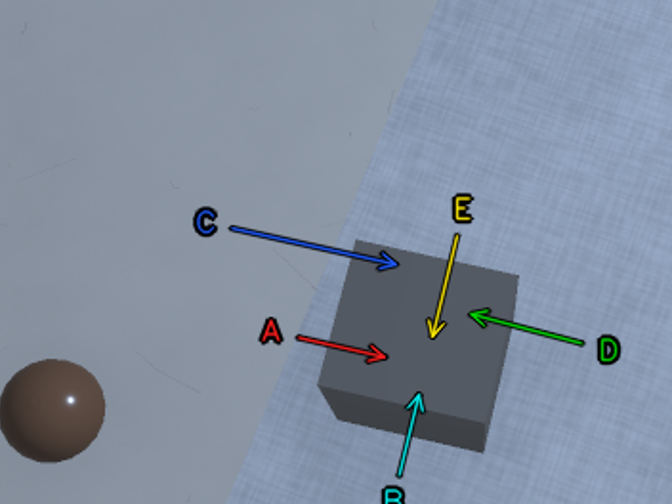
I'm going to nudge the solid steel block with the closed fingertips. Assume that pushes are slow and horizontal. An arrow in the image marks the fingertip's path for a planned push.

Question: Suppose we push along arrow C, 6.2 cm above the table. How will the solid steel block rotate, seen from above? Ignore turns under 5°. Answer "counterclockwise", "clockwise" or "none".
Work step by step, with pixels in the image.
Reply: The push goes from (231, 228) to (395, 264).
In the image, it goes mostly right.
The center of mass is at (423, 352). Projected to the push's height, it's at (420, 336).
The push's line passes above the center of mass.
Pushing right, above the center of mass, turns it clockwise.
Answer: clockwise
